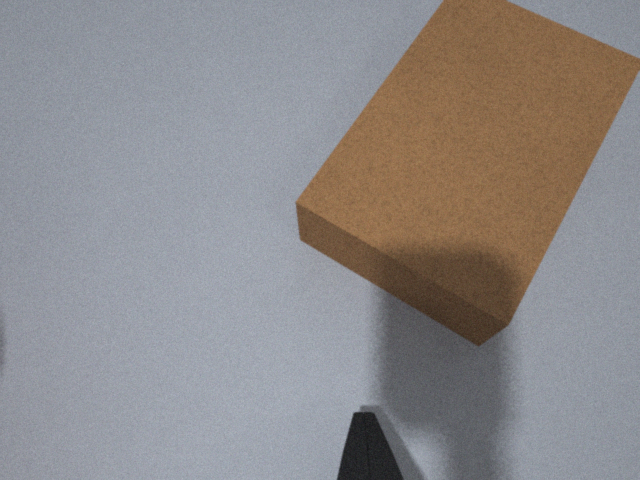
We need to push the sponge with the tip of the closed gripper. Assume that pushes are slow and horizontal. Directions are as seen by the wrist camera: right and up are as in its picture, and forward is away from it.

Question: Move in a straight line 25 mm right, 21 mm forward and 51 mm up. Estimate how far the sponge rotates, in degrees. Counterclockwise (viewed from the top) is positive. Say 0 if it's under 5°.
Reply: 0

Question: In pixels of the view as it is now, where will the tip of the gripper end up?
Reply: (439, 232)

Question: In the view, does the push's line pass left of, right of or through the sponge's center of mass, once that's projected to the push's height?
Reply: Through it

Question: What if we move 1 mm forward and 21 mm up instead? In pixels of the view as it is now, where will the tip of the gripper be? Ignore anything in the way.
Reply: (362, 343)
